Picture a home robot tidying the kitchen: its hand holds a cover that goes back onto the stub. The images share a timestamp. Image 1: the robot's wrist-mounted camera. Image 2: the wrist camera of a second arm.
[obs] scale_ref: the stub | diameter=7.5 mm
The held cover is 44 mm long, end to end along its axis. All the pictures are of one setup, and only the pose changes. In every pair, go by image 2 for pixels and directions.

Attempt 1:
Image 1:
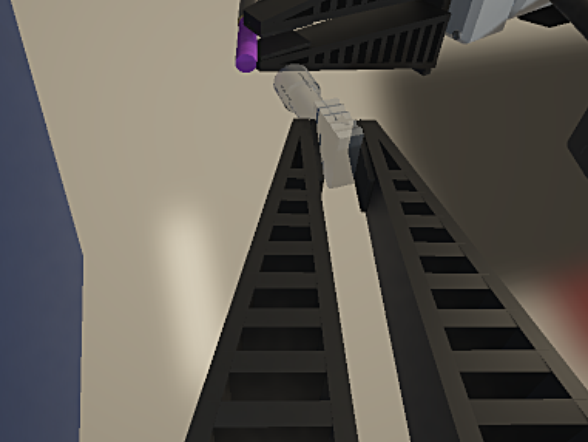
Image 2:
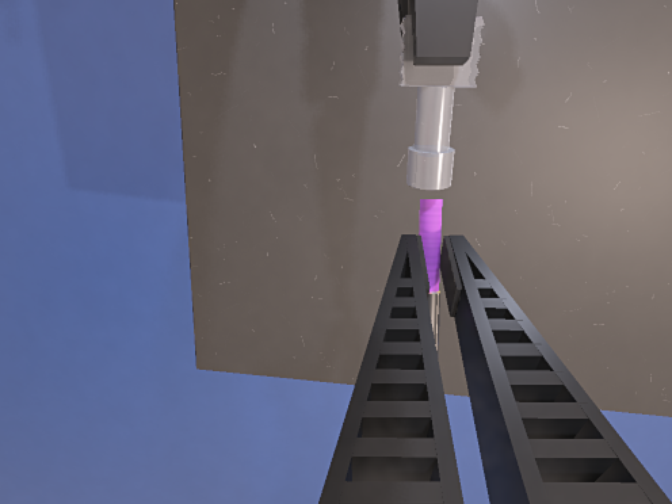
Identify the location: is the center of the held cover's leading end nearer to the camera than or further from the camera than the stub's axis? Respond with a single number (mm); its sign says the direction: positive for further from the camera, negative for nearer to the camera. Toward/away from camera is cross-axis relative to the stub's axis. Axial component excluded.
-16.2

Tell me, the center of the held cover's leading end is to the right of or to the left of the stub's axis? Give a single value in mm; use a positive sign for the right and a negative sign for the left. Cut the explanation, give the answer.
-1.0

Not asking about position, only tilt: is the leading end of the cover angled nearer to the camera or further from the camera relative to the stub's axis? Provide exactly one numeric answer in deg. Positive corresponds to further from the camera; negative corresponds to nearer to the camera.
18

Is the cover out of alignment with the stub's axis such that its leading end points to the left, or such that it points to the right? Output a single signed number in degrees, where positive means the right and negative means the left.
-3
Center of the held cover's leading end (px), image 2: [428, 184]

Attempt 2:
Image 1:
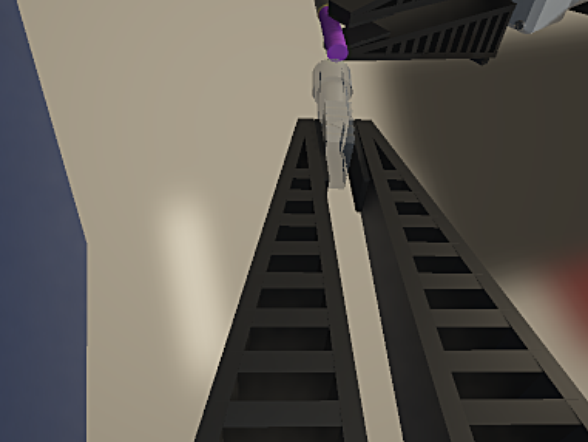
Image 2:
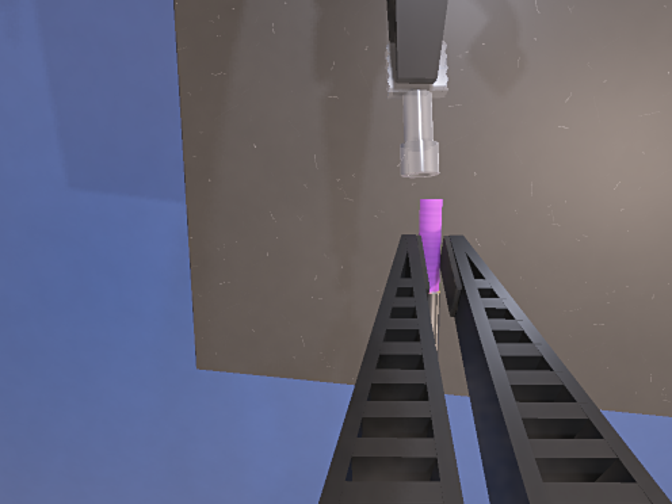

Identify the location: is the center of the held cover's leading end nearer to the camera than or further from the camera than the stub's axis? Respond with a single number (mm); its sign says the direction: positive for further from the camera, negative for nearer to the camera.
2.1

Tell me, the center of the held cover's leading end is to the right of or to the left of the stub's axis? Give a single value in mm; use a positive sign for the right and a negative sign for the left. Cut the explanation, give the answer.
-4.0

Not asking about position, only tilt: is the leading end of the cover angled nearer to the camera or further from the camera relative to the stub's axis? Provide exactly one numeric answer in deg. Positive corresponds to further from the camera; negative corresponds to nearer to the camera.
-4

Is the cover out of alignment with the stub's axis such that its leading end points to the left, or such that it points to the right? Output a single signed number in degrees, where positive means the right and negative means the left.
4
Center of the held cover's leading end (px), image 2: [419, 175]

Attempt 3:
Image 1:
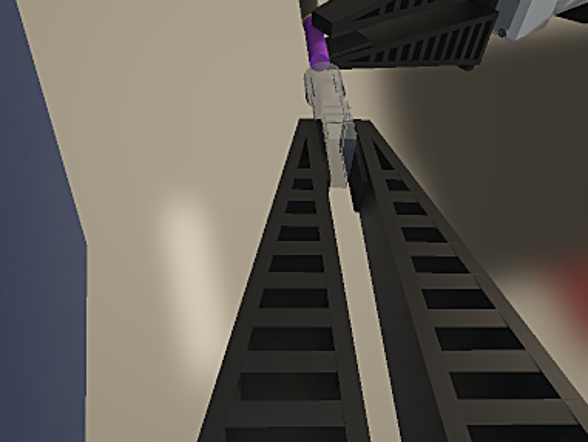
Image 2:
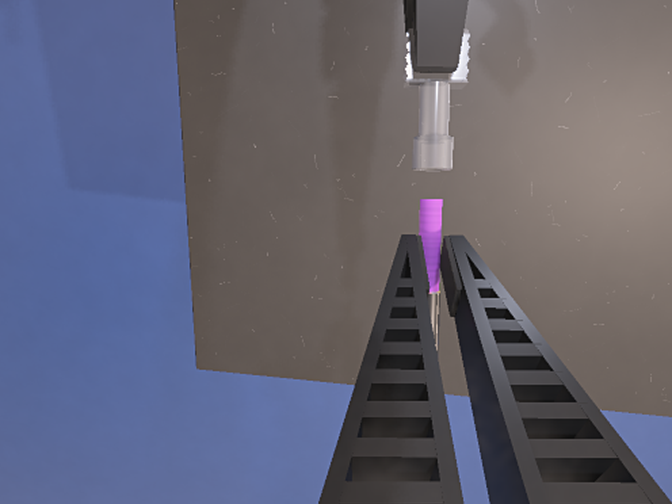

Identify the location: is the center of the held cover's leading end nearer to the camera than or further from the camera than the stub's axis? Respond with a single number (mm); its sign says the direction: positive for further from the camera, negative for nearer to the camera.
0.0

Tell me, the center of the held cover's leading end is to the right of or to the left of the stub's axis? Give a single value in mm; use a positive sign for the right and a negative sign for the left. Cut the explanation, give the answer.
0.0

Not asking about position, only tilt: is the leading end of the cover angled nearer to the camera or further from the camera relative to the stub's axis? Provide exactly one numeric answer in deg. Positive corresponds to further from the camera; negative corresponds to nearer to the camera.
0

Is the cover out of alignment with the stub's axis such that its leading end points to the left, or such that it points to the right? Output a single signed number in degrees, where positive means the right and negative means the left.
0
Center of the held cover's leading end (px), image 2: [432, 169]
